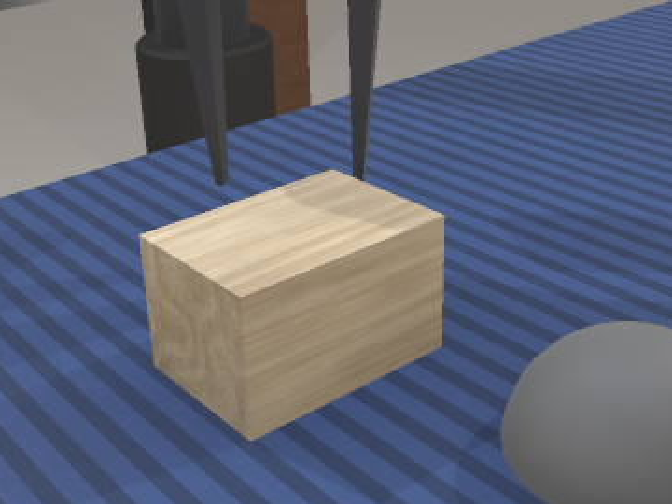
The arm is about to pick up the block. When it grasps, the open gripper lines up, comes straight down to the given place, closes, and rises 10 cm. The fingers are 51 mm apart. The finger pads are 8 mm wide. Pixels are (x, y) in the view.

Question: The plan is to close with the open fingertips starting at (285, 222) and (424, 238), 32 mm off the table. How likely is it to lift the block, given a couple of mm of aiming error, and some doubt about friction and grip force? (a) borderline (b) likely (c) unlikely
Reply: c
